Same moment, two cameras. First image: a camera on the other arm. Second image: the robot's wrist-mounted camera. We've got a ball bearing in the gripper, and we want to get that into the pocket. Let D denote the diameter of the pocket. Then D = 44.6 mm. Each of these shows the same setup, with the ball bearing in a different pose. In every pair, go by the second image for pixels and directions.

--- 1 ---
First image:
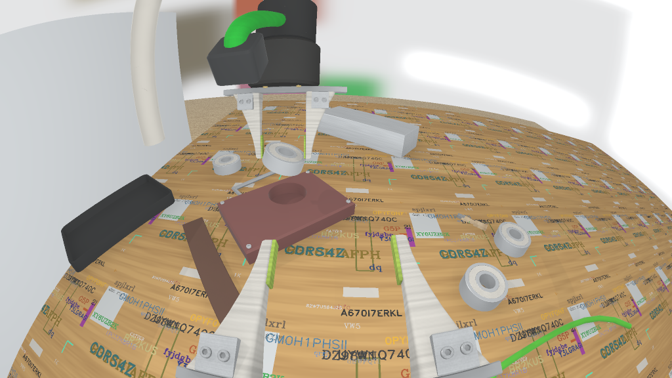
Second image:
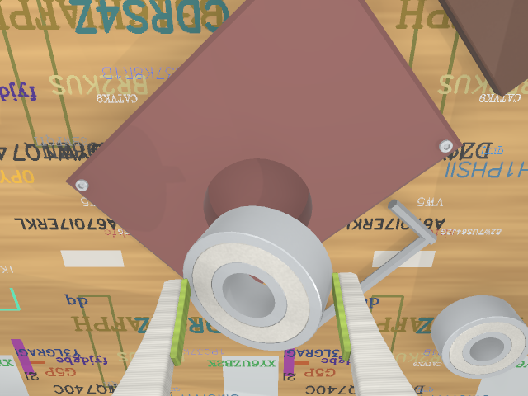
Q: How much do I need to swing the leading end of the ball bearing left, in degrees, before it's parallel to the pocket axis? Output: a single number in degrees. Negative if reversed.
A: +20

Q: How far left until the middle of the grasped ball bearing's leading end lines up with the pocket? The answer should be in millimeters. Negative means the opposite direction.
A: +3.4

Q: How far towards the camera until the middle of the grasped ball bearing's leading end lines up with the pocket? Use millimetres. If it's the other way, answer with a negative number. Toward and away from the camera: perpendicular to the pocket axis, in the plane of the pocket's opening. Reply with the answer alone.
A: +0.7

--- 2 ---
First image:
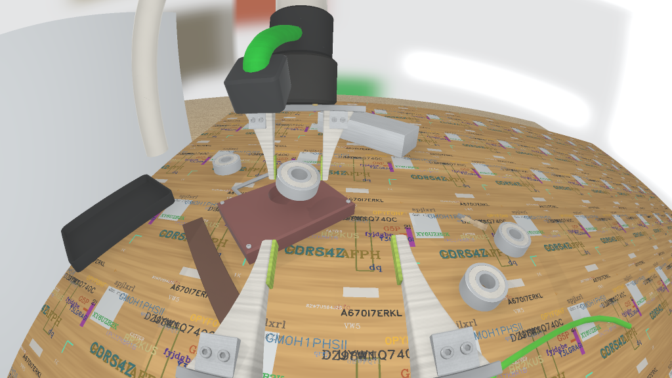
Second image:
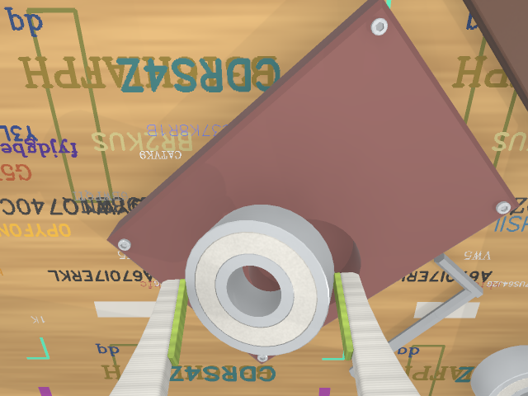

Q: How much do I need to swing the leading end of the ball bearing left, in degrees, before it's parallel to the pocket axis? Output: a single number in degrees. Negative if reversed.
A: +14

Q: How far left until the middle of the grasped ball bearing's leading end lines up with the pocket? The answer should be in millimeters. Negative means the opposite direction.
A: -13.6

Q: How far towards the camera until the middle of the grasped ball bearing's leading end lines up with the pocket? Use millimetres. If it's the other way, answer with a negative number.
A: -16.9
